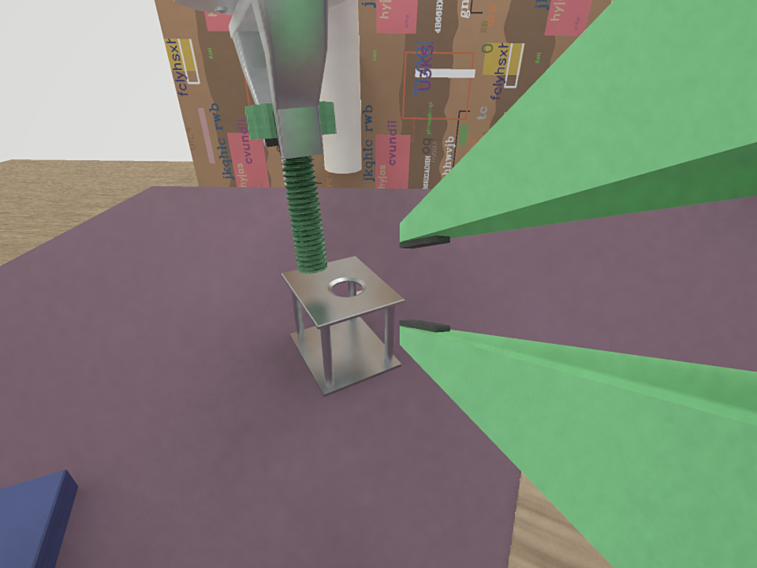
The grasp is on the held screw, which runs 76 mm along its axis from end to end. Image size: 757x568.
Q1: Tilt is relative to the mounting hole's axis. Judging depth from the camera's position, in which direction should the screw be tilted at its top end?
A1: Toward the camera's position

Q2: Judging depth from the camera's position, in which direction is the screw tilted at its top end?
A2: Away from the camera's position

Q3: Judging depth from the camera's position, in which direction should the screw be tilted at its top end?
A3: Toward the camera's position

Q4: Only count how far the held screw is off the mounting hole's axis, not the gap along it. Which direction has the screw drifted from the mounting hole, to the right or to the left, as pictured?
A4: It has drifted to the left.

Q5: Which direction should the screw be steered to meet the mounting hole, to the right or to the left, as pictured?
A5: It should be steered to the right.

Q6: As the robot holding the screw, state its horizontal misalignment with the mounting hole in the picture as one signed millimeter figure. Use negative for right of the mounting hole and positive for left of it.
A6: +17.5 mm

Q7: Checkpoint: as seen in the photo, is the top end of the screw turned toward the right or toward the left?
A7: left

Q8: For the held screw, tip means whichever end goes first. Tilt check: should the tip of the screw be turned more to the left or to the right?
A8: left
